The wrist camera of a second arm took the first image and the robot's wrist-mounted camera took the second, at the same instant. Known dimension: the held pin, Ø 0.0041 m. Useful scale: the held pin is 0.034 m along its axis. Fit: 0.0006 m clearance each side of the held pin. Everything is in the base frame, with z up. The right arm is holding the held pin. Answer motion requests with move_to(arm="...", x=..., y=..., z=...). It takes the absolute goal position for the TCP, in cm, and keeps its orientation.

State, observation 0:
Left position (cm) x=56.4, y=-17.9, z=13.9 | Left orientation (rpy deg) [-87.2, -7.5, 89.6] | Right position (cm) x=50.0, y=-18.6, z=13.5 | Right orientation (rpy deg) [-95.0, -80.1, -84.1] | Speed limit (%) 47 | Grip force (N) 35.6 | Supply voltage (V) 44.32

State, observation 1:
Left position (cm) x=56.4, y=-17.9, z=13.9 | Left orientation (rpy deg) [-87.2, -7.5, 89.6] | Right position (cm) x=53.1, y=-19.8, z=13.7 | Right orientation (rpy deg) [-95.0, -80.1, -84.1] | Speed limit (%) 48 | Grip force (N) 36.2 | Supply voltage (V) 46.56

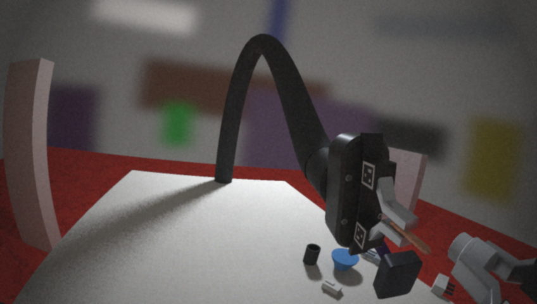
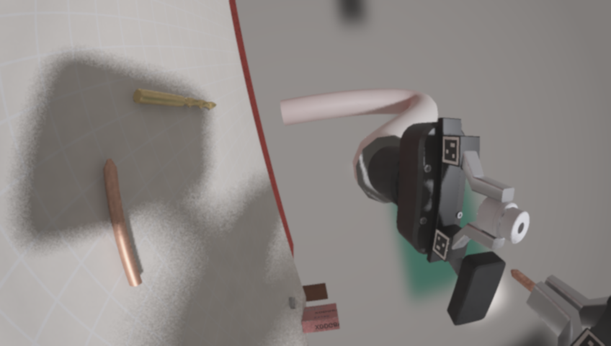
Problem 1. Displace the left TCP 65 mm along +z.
move_to(arm="left", x=56.4, y=-17.9, z=20.4)
